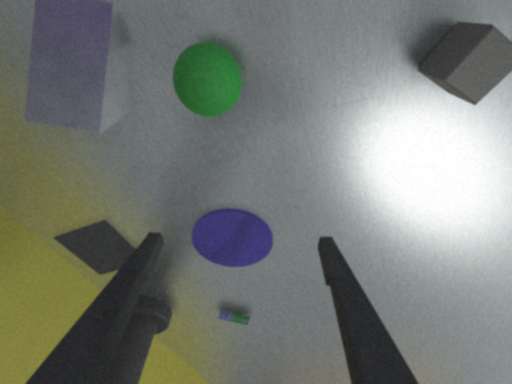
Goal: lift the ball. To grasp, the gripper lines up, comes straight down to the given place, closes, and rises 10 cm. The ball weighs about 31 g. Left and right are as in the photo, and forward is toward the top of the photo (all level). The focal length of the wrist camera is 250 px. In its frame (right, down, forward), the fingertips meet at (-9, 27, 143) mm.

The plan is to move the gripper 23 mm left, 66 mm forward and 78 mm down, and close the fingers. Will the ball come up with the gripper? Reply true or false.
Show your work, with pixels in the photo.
Open fingertips: (144, 82) and (277, 84)
Their height above the table: 28 mm
Way in: clear.
The fingers overlap it by 18 mm from their tips.
Width at the pads: 43 mm
Once gripped, the pads press on it about 10° from head-on.
Weight: about 31 g
Center of mass: (208, 81), 0 mm horizontally from the middle of where it's gripped
The pads can hold that.
Answer: true

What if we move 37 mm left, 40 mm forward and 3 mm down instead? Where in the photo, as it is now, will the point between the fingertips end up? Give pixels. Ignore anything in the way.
(163, 178)

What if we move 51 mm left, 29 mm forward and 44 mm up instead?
(90, 271)

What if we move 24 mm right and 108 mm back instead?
(273, 329)

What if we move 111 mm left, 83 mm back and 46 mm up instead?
(64, 381)

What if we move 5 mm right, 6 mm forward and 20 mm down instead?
(250, 209)

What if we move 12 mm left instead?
(219, 239)

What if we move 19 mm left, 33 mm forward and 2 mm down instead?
(200, 190)

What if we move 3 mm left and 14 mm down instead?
(236, 222)
